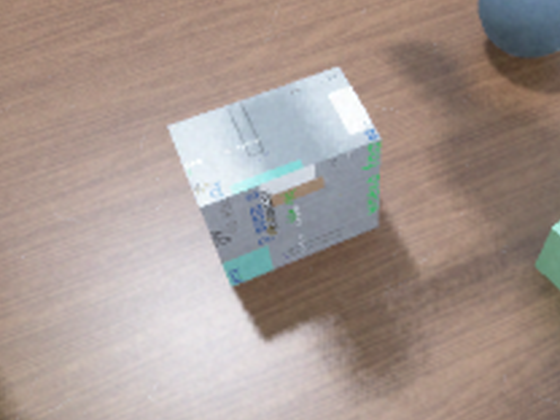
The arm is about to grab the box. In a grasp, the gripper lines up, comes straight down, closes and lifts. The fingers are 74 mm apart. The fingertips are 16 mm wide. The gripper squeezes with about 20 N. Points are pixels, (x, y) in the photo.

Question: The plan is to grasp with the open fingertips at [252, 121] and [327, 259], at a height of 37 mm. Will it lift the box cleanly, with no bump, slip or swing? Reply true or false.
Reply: true
